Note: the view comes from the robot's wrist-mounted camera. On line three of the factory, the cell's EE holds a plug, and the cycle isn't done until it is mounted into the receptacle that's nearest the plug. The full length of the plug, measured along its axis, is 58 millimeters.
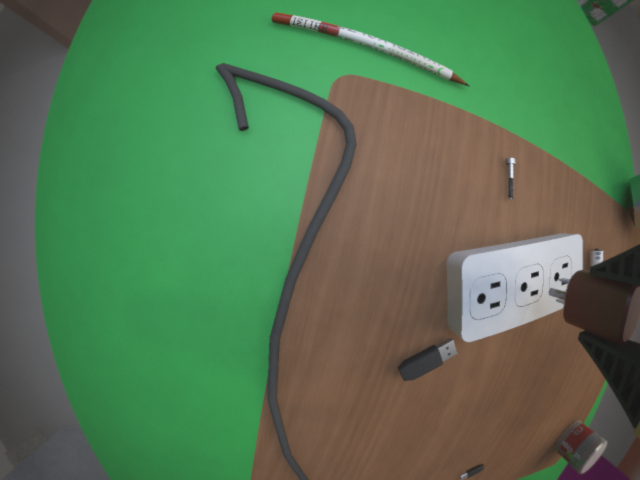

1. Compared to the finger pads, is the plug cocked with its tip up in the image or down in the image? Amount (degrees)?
1 degree up
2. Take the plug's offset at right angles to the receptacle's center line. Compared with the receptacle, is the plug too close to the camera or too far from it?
Too far
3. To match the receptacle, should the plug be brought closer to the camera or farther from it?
Closer
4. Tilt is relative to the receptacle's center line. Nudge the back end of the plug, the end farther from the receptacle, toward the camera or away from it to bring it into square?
Toward the camera
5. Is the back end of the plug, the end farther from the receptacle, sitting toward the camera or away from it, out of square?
Away from it
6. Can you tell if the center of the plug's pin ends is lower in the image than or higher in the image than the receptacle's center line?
Higher
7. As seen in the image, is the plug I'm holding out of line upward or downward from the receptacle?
upward
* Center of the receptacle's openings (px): [529, 285]
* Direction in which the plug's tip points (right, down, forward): [-0.05, -0.07, 1.00]
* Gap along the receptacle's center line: 21 mm
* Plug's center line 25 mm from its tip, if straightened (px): [585, 299]
